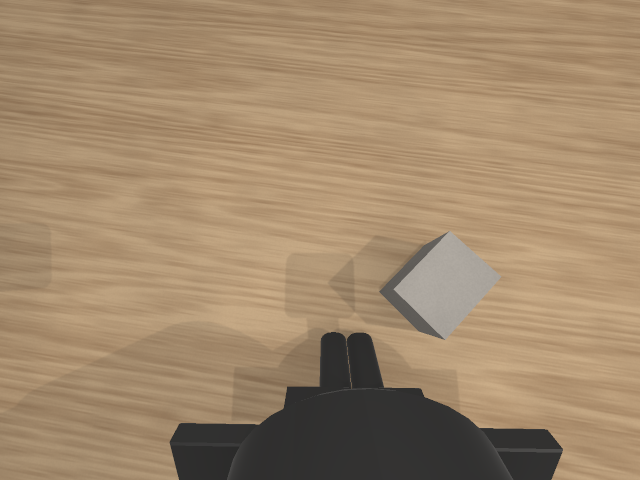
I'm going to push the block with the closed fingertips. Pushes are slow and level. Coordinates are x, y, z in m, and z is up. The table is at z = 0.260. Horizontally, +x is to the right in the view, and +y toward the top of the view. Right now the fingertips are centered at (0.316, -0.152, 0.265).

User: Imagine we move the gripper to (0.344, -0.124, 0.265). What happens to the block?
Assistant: It slides, and turns clockwise by about 15° (seen from above).

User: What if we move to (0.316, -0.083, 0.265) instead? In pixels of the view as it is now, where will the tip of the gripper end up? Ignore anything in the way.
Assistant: (343, 200)
